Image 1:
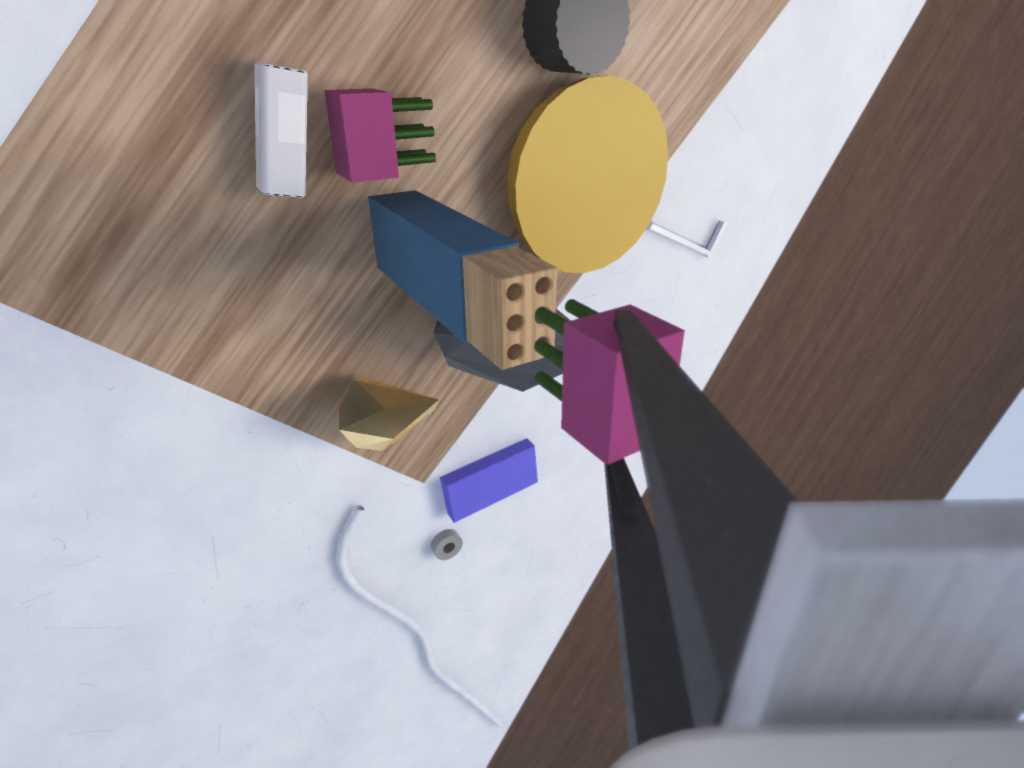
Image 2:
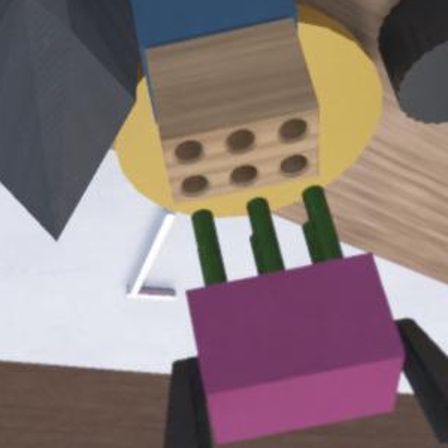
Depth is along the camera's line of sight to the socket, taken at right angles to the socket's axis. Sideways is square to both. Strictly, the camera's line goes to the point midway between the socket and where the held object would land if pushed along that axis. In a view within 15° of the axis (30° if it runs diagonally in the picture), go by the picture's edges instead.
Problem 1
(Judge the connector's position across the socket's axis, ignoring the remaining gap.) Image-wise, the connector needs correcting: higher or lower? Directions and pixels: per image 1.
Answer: Higher

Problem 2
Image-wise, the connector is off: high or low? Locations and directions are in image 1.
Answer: Low

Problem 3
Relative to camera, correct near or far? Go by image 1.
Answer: Far

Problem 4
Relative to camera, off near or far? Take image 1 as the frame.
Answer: Near

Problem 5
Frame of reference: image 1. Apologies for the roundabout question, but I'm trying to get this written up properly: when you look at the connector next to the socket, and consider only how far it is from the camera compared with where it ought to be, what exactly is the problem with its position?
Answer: It's too close to the camera
